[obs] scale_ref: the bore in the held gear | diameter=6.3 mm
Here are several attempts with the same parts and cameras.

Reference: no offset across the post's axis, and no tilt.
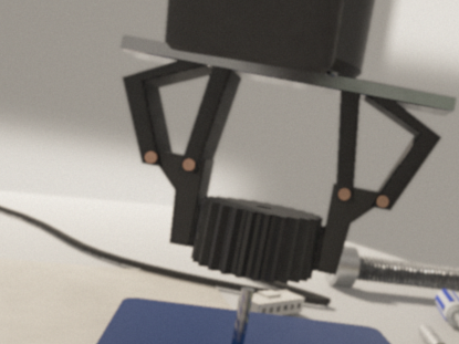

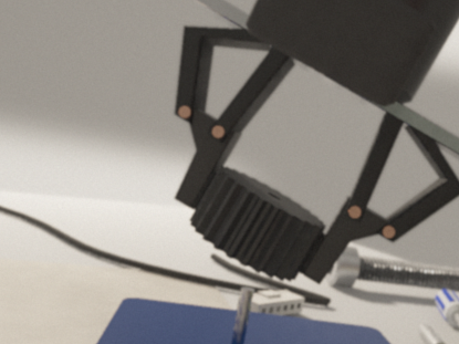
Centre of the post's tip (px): (248, 288)
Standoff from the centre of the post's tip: 15 mm

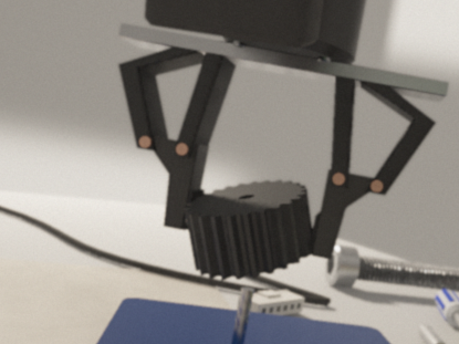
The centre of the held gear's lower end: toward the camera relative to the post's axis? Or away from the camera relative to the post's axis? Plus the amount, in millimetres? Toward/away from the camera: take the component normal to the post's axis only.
Away, 3 mm
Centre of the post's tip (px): (248, 288)
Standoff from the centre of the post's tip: 14 mm

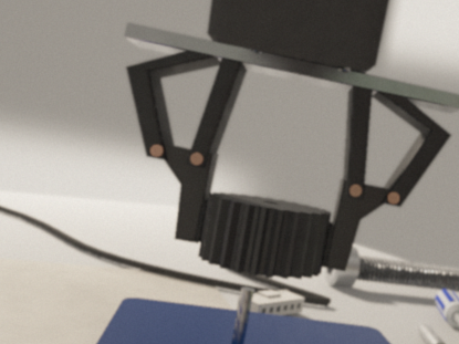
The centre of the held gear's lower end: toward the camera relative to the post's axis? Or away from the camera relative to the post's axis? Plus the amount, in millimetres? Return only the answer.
Toward, 4 mm
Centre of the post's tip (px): (248, 288)
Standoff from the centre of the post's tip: 12 mm

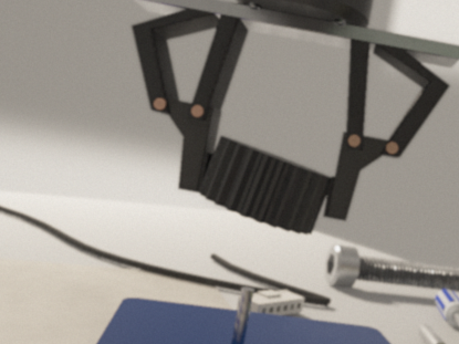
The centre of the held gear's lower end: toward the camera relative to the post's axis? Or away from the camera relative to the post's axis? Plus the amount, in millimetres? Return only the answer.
Away, 2 mm
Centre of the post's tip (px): (248, 288)
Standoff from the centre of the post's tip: 30 mm

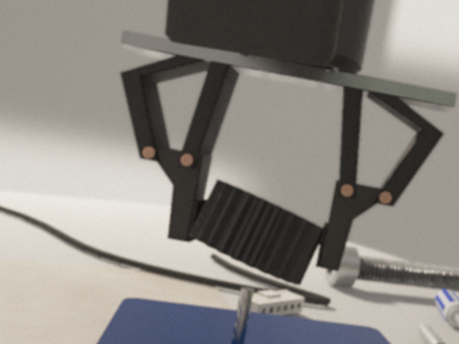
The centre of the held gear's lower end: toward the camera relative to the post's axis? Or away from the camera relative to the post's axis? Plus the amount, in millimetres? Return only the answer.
Toward, 1 mm
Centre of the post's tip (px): (248, 288)
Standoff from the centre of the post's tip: 11 mm

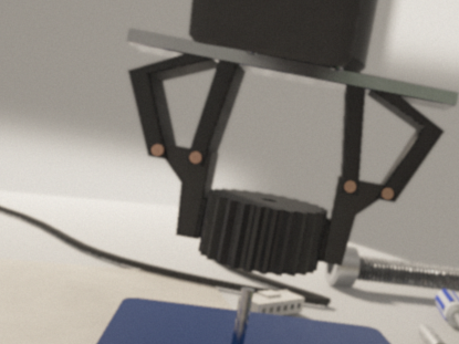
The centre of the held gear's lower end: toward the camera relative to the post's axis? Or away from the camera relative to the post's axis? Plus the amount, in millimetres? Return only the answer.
Away, 3 mm
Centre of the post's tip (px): (248, 288)
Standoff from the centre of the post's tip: 12 mm

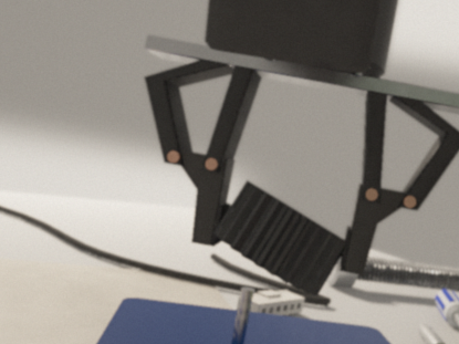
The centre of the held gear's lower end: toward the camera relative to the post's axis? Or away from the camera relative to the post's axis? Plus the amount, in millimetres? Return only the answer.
Toward, 1 mm
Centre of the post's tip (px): (248, 288)
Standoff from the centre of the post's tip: 11 mm
